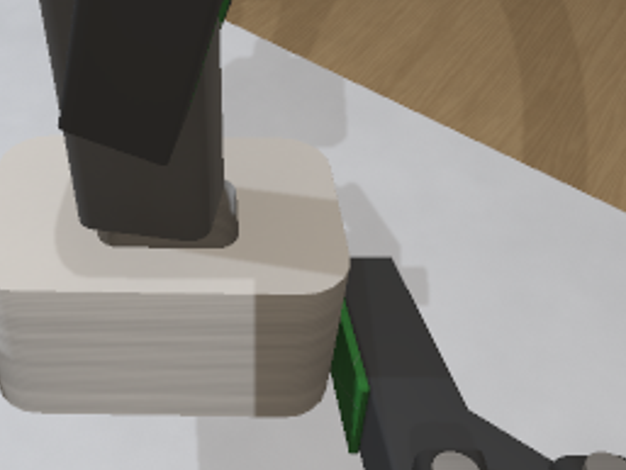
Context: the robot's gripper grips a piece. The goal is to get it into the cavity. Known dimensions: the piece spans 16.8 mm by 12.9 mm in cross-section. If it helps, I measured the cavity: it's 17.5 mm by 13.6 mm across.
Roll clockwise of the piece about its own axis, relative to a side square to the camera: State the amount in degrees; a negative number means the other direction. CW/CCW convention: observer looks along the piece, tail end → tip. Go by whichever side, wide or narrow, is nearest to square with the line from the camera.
+19
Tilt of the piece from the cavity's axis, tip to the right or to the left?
right
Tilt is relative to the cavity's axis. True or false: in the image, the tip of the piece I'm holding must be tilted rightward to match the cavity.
False
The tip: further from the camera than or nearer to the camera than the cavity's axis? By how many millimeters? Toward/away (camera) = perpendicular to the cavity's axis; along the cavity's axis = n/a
0 mm
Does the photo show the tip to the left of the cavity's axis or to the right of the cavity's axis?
left
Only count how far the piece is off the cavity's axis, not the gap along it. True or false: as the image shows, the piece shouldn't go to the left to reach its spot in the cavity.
True
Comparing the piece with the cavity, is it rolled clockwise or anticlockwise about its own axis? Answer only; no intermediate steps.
clockwise
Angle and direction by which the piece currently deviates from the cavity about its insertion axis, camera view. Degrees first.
12° clockwise
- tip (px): (153, 206)
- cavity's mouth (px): (168, 210)
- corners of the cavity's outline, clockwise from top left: (105, 176), (235, 177), (239, 249), (94, 247)
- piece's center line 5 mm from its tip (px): (150, 175)
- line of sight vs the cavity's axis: 49°
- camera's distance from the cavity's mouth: 9.9 cm
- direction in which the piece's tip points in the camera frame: [0.06, 0.79, 0.62]
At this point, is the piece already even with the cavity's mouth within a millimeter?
yes
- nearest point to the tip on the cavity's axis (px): (168, 207)
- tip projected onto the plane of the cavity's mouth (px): (153, 209)
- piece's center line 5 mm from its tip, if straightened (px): (152, 175)
